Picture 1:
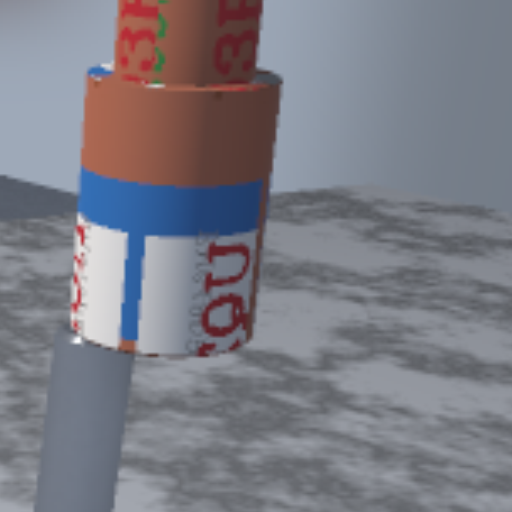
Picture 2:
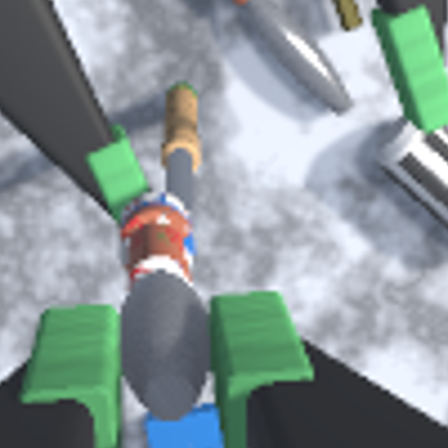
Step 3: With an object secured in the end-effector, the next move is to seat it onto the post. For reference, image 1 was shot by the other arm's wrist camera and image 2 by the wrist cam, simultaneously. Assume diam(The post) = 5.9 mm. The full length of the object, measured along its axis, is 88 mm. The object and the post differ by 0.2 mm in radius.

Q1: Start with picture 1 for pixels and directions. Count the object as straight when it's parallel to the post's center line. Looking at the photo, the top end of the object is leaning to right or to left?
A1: left

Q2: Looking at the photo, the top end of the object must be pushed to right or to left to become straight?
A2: right

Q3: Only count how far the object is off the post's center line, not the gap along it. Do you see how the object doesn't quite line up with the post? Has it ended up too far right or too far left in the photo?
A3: It's ended up too far right.

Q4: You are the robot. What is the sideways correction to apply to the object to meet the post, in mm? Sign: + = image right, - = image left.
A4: -4.6 mm

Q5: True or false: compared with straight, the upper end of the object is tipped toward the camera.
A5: True

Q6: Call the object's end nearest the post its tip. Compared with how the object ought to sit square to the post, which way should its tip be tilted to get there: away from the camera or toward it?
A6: Toward it
